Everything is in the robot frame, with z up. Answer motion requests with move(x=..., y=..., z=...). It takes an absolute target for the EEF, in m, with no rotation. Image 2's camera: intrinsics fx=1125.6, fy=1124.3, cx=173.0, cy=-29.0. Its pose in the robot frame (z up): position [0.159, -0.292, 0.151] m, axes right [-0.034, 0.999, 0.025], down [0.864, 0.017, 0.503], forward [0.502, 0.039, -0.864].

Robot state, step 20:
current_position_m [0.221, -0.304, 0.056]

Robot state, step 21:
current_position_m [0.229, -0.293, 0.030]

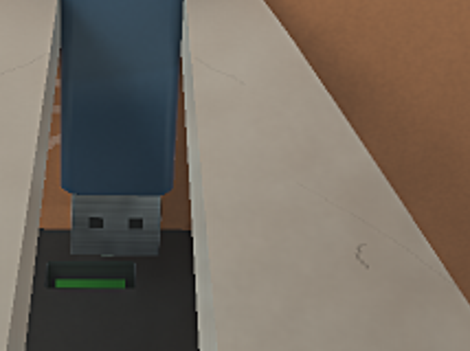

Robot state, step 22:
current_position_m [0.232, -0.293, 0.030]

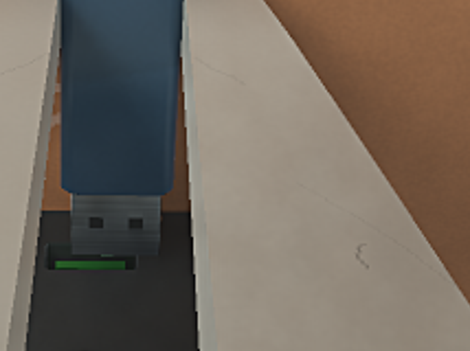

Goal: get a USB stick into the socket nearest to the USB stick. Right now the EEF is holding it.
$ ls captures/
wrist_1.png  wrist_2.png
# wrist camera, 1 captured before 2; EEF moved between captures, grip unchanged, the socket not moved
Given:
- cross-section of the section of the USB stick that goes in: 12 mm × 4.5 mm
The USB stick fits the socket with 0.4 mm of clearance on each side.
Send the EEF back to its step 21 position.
move(x=0.229, y=-0.293, z=0.030)
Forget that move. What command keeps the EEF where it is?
move(x=0.232, y=-0.293, z=0.030)
